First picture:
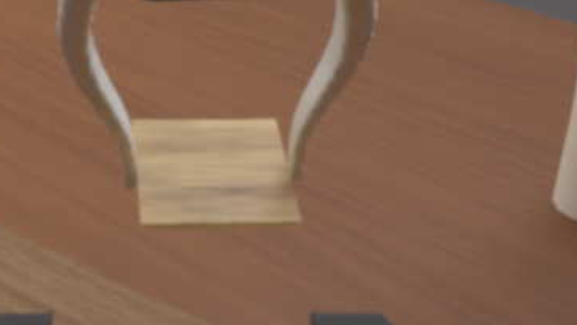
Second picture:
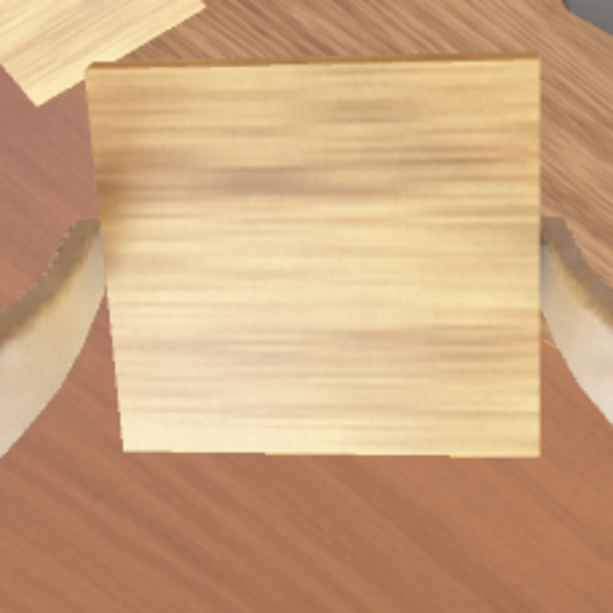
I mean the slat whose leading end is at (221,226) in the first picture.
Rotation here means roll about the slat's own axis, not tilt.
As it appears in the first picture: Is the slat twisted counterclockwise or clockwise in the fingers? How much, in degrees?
Clockwise, 5.4°
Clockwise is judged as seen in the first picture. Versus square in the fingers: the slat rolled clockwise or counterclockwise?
Clockwise
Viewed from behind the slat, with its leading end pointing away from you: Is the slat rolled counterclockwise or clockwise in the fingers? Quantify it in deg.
Counterclockwise, 5.4°
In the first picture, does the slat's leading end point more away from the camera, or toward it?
Toward
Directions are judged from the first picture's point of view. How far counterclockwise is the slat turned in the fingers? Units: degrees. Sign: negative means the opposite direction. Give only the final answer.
-5.4
